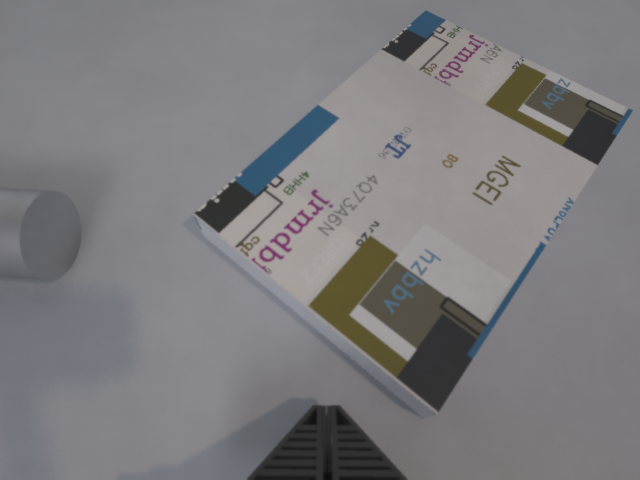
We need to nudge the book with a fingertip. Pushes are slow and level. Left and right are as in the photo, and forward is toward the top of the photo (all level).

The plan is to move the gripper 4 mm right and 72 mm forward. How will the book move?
It slides, and turns clockwise by about 10° (seen from above).

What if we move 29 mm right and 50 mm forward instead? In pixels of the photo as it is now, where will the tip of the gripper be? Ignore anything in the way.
(392, 289)
